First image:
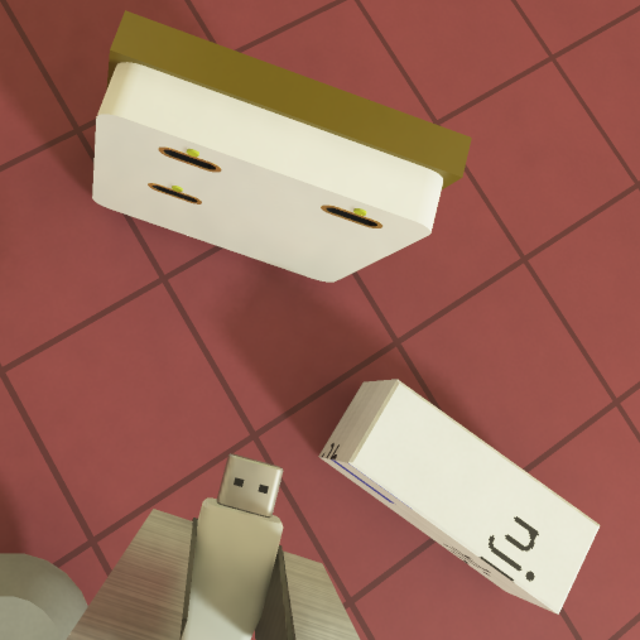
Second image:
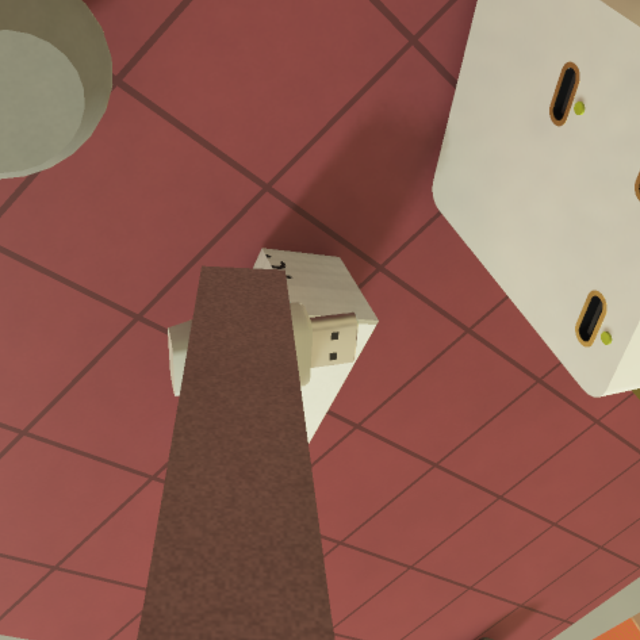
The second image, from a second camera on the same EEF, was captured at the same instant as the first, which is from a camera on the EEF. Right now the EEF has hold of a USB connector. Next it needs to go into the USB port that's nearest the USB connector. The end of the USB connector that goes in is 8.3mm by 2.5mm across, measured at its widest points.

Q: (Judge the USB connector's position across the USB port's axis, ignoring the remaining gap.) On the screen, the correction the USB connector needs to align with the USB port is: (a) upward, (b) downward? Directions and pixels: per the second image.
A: (b) downward

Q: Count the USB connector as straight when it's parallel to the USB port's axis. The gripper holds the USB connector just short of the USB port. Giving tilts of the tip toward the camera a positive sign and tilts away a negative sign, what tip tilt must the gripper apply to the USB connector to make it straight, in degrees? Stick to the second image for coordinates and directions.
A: -6°

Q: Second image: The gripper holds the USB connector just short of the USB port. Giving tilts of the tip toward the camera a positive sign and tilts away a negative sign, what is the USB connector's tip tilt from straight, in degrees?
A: +6°

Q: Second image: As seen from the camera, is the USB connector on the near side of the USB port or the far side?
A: near

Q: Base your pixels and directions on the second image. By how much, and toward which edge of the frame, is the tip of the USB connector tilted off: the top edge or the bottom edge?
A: 3° toward the bottom edge
